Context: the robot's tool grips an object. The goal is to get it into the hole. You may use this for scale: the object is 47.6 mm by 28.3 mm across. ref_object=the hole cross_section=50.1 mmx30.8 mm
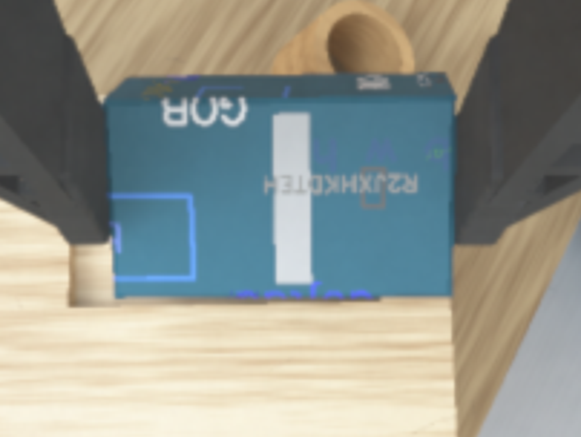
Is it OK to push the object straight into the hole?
No. Swing the object's rear end 6° right and 30° farther from the camera, pivoting on its leading end. Shift the object 11.0 mm left and 2.2 mm closer to the camera. Then guide it straight in.

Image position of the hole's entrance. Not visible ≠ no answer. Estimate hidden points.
(223, 211)

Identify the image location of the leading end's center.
(287, 165)

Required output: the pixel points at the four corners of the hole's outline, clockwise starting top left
(71, 125), (375, 118), (381, 301), (67, 307)

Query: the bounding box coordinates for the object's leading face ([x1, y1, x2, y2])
[134, 76, 440, 250]

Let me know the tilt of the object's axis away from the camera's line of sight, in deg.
13

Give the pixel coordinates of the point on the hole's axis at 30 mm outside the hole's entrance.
(209, 153)

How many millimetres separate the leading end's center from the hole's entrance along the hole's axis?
12.2 mm

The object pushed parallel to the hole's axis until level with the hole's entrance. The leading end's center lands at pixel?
(289, 188)

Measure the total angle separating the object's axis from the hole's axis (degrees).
30
